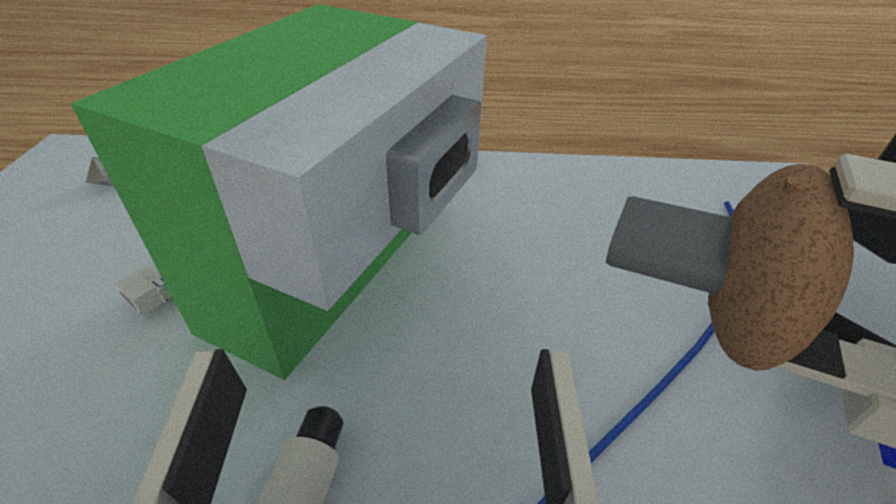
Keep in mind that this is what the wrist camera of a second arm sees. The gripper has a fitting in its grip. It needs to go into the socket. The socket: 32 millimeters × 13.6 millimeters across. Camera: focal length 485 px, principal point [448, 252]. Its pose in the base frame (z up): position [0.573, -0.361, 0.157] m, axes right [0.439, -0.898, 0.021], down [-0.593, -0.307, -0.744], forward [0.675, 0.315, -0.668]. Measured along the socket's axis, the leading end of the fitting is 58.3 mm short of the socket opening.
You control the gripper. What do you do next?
Swing the fitting's back end 3 degrees down in the image and 3 degrees away from the camera, pivoting on its tip. Shift the fitting 4.6 mm up in the image and 11.8 mm away from the camera. Then guide it straight in.
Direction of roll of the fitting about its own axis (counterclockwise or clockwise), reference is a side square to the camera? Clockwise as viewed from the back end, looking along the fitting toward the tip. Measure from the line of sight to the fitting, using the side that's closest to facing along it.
counterclockwise
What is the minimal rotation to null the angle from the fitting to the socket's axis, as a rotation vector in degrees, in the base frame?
[4, 0, 1]
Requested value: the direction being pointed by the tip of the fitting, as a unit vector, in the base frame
[0.01, 1.00, -0.07]
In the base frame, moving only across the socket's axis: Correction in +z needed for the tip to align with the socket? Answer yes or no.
no
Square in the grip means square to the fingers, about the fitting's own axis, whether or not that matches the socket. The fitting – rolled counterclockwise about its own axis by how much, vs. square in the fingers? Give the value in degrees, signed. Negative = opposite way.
0
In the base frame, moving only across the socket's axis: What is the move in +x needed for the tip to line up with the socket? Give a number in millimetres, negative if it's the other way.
12.3
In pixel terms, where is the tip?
[617, 228]
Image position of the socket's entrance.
[451, 165]
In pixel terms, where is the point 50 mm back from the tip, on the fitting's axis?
[822, 278]
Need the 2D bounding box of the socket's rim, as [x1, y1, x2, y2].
[430, 134, 470, 198]
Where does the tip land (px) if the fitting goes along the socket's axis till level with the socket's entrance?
[435, 175]
